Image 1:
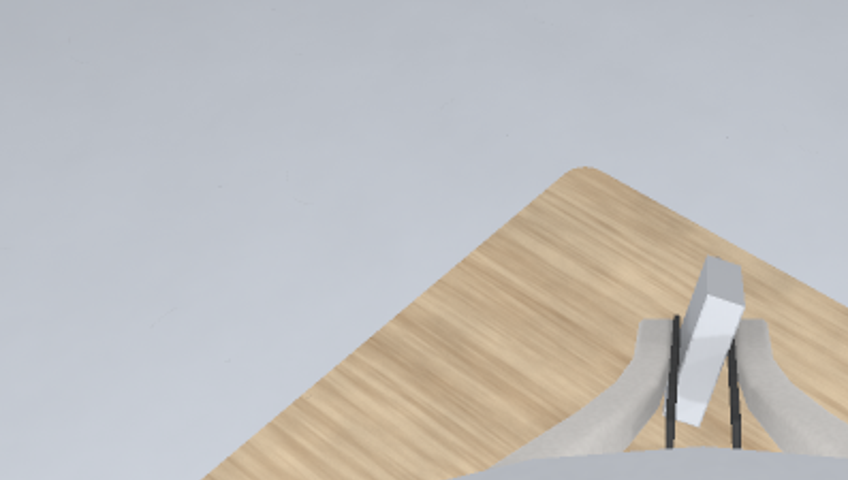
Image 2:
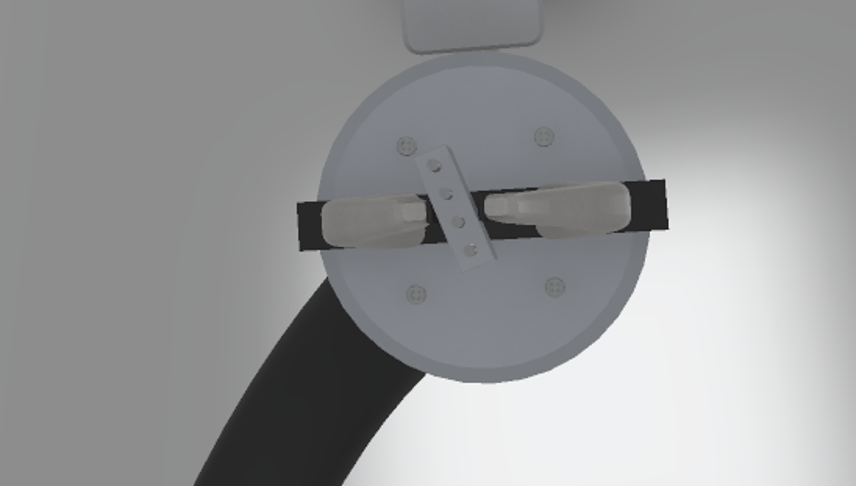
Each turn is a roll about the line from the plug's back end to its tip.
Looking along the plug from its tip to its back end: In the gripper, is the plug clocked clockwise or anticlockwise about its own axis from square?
Anticlockwise

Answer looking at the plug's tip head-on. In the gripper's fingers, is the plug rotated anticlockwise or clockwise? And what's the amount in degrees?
Anticlockwise, 19 degrees

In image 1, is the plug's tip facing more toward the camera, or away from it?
Away
